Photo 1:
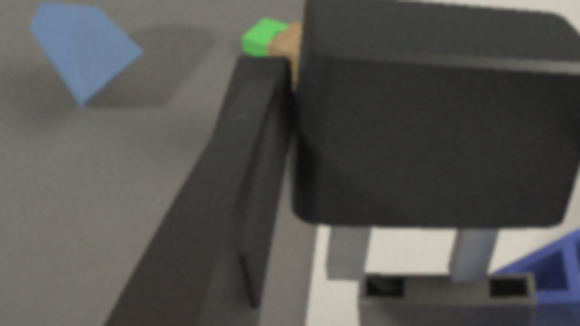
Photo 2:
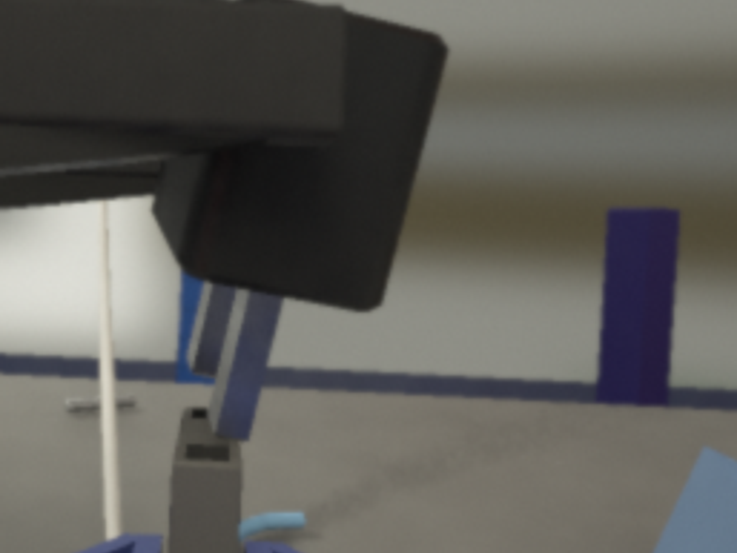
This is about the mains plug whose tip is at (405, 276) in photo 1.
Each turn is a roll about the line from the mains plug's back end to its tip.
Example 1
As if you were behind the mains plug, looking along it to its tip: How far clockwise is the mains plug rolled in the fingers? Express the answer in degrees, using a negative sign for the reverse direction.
-9.2

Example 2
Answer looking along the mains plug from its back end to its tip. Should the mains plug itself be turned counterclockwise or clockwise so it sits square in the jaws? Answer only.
clockwise

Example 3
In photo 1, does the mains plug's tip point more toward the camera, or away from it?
away

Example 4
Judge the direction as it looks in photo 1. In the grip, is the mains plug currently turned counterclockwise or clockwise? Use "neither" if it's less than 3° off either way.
counterclockwise

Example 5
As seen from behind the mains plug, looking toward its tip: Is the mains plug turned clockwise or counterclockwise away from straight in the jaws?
counterclockwise
